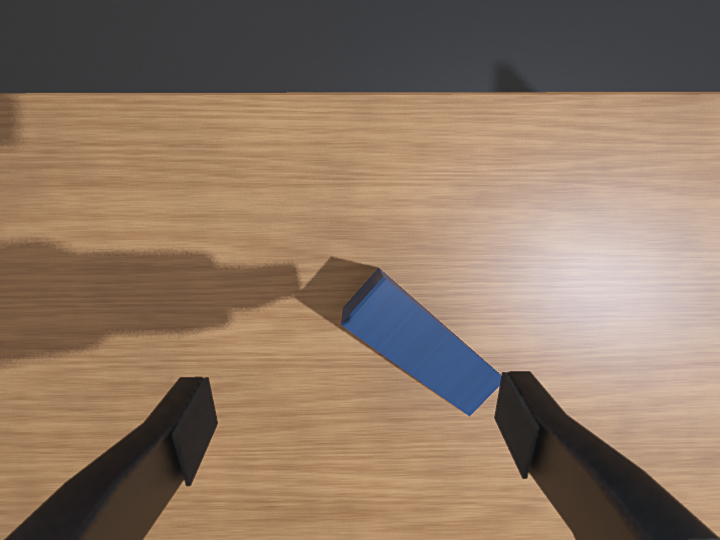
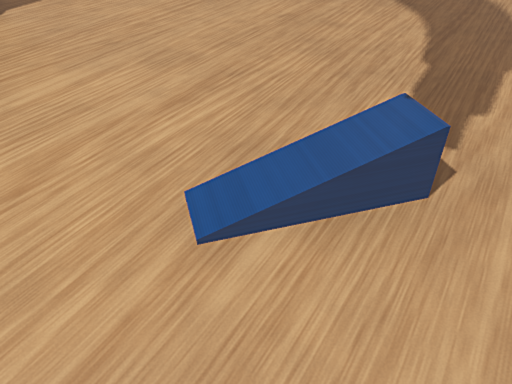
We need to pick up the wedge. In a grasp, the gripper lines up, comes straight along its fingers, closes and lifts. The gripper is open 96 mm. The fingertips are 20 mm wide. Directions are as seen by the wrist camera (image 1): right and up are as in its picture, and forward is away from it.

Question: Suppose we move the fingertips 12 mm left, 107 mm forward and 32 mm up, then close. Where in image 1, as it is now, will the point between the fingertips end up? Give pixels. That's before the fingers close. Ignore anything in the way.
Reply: (338, 287)

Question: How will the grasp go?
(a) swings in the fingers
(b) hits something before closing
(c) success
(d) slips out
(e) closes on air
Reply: b

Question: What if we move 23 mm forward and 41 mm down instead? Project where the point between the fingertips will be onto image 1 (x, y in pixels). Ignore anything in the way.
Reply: (357, 479)

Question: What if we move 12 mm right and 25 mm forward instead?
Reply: (386, 376)

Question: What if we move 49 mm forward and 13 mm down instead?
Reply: (357, 389)

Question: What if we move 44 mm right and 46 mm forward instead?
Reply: (453, 363)
